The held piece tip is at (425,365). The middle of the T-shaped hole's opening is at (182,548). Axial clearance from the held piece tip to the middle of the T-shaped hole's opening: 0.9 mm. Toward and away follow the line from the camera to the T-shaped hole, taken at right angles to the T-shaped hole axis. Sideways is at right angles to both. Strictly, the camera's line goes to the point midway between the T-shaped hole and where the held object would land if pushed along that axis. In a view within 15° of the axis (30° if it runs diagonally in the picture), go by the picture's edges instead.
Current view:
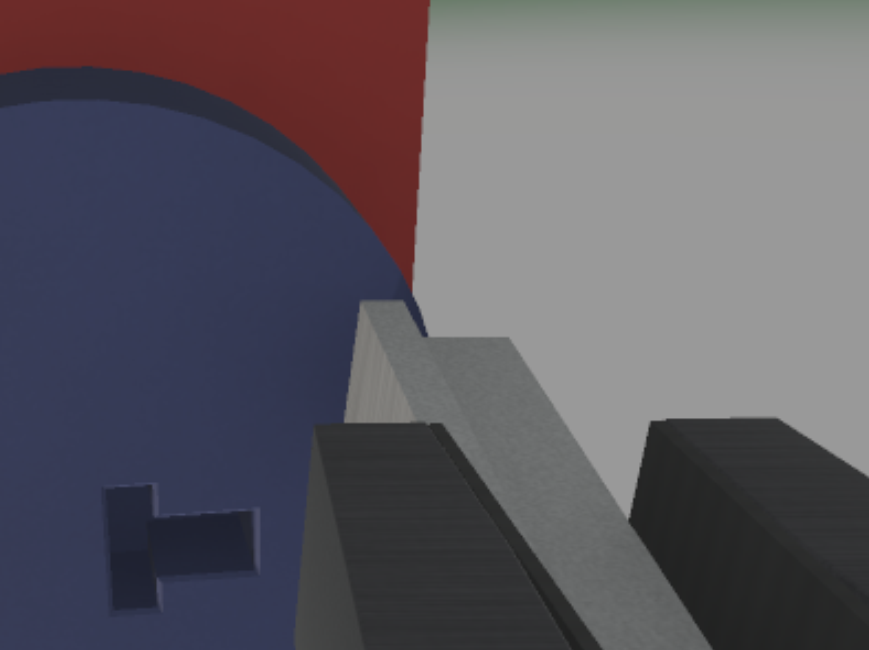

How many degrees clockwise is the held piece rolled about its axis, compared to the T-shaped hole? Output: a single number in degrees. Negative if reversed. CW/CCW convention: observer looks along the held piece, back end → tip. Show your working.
Across its tip, its midline runs from (355,365) to (495,365)
Matched to the T-shaped hole, that would run from (355,369) to (496,360)
So it's rolled about 4° clockwise
So: 4
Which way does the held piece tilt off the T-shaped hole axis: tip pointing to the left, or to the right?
Right
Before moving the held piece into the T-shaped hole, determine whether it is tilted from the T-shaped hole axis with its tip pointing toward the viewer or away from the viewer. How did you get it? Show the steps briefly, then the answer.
If it were straight, the held piece would be seen about 29° from end-on
It's seen about 32° from end-on
Its back end leans 32 - 29 = 3° away from the viewer, so its tip points toward the viewer
So: Toward
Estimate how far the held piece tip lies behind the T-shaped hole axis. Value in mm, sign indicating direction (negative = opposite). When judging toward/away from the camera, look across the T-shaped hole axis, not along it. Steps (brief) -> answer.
Tip at (425,365), T-shaped hole at (182,548)
Gap along the axis ≈ 0.9 mm
Pushed straight in, it lands at (423,361)
Its miss has a component of 86.6 px toward the viewer
Scale that way ≈ 8.07 px/mm
Offset = 86.6 / 8.07 = 10.7 mm
So: -10.7
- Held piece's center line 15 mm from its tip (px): (464,442)
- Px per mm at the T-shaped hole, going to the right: 9.0
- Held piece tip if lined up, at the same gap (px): (183,552)
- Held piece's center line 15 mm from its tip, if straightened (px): (470,431)
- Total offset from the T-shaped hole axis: 32.5 mm
